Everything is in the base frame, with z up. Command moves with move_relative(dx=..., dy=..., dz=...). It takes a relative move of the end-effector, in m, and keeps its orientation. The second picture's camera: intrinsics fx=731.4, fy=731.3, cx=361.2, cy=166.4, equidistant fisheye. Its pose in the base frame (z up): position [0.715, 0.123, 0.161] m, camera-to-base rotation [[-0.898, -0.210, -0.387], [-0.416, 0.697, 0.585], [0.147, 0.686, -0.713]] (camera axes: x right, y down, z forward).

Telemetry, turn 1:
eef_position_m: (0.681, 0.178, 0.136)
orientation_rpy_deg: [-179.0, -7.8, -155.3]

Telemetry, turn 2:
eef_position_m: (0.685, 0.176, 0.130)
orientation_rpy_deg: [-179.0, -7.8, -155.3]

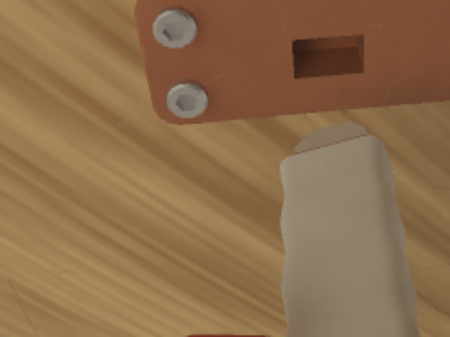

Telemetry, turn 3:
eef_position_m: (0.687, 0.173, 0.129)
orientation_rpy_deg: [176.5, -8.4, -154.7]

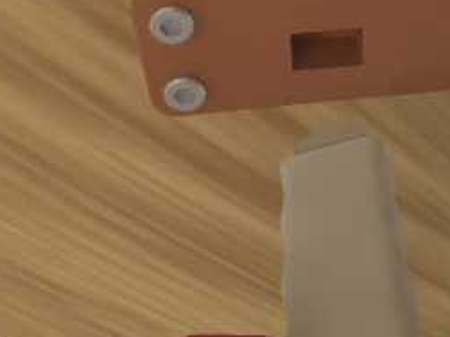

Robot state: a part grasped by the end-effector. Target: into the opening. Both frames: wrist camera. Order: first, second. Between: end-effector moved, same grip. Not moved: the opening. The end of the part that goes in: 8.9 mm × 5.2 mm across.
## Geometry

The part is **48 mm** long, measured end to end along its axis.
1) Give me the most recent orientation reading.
[176.5, -8.4, -154.7]

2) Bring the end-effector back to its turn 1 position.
move_relative(dx=-0.006, dy=0.005, dz=0.007)
